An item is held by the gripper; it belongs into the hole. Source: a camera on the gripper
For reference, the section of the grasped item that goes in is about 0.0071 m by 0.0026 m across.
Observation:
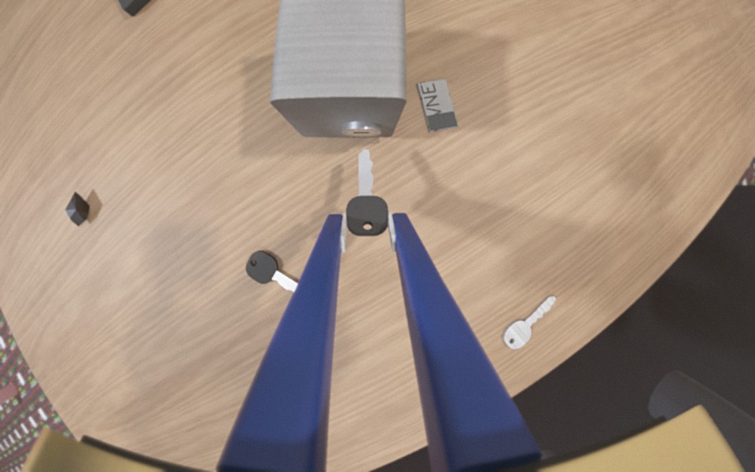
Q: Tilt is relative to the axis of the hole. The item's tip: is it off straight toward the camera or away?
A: Away, by 30°.

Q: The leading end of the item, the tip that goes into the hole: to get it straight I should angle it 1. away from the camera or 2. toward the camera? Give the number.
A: 2

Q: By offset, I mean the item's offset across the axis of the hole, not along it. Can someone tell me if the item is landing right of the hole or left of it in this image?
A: It's landing right of it.
